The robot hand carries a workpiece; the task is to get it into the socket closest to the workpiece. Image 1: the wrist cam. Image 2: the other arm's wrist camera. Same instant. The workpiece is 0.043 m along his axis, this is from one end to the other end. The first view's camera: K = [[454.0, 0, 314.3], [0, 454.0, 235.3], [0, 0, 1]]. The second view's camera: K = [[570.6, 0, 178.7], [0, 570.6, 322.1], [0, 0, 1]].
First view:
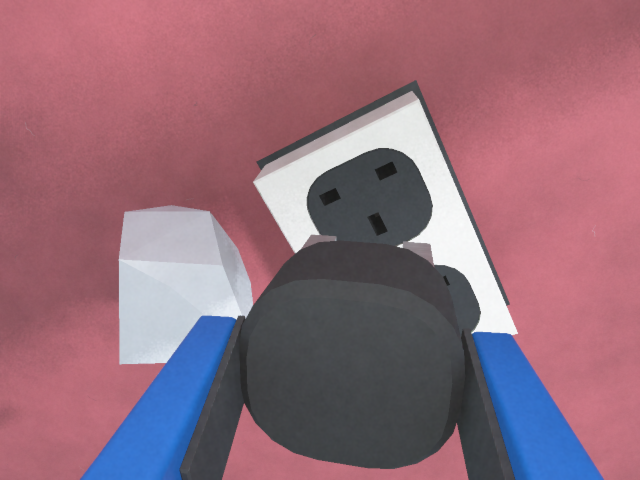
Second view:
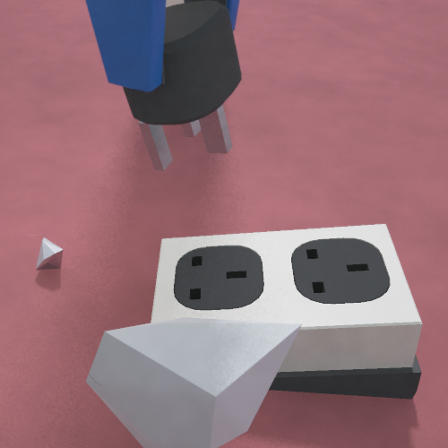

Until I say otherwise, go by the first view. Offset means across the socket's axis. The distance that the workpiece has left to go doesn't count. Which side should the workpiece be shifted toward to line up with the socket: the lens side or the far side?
the far side
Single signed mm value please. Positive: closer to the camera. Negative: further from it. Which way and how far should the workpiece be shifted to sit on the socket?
-2
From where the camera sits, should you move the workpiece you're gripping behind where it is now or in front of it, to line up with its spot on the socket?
Behind
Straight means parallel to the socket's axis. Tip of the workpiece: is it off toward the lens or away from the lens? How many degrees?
Away from the lens, 8°
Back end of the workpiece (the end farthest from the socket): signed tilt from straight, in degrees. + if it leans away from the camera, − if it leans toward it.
-8°
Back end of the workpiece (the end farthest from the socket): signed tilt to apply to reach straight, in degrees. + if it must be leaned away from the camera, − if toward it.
8°
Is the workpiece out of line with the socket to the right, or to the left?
left
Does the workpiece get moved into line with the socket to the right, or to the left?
right
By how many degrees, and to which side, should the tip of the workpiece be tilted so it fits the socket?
5° to the left
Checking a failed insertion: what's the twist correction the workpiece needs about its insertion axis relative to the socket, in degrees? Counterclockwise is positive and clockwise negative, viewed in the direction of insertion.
28°
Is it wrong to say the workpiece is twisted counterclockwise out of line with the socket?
Yes
